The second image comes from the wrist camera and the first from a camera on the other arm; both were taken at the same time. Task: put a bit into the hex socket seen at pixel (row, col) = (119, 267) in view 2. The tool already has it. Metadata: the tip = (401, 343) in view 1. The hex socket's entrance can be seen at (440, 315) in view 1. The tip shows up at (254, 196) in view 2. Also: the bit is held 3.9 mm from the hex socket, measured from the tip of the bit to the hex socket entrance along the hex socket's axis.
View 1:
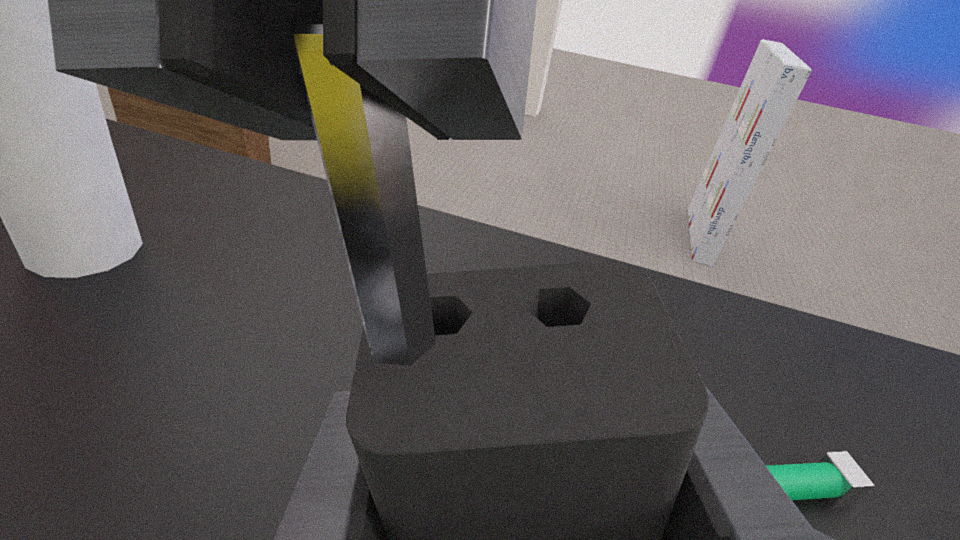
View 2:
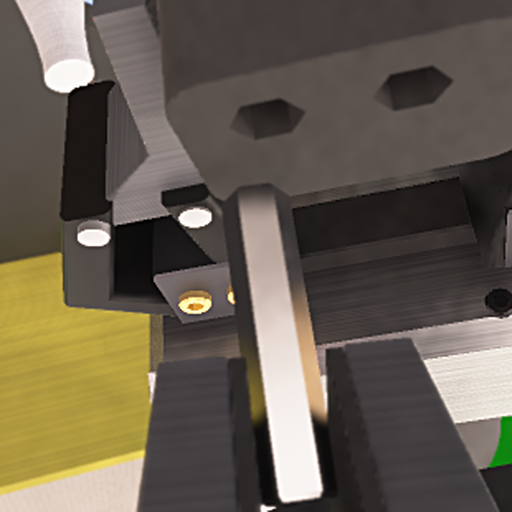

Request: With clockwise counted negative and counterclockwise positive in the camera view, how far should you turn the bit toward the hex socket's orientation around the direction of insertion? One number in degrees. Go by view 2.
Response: +11°

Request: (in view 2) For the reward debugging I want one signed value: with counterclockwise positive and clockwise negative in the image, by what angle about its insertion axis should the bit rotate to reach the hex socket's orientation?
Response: 11°

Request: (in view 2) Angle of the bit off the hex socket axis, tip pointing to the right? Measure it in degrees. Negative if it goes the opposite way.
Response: -1

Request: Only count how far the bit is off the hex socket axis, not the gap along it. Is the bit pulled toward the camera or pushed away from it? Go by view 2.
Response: pushed

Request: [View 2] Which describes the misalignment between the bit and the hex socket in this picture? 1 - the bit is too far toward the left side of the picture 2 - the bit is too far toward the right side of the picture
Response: 1

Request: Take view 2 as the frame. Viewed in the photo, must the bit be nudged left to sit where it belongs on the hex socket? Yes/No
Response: No

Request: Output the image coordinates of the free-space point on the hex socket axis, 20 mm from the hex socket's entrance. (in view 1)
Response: (417, 160)

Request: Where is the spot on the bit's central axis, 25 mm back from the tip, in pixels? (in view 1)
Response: (354, 97)

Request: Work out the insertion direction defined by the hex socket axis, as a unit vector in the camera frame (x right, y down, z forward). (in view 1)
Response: [0.06, 0.79, 0.61]

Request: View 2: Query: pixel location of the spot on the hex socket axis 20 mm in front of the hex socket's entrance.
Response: (295, 316)

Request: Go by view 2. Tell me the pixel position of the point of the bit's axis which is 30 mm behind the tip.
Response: (300, 499)

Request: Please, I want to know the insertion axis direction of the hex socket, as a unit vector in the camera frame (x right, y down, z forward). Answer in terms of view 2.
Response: [-0.10, -0.88, 0.46]

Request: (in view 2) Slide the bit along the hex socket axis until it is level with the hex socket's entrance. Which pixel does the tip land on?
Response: (250, 163)

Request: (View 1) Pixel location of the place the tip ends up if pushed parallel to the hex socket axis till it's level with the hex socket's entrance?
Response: (407, 369)
